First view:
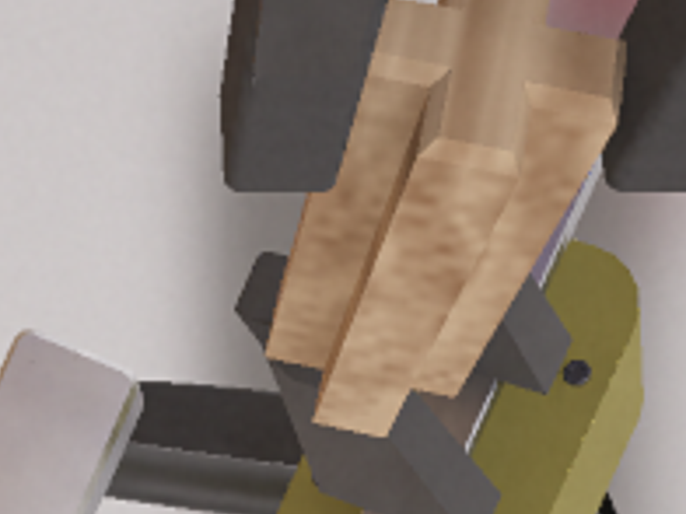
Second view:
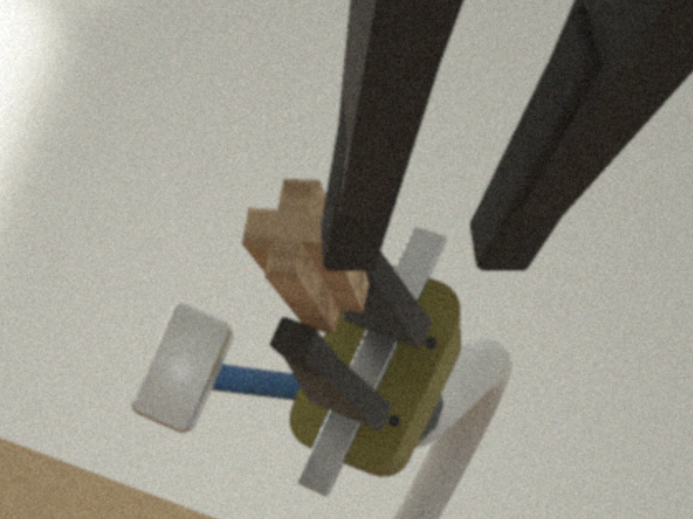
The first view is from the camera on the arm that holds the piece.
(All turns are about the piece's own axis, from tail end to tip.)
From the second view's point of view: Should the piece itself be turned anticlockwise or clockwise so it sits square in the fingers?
Clockwise
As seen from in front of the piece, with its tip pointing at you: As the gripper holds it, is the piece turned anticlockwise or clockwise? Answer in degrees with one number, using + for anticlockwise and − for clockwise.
14
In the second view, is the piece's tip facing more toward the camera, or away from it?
Toward
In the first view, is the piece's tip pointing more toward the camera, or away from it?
Away
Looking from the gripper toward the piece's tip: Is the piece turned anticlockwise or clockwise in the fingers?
Clockwise
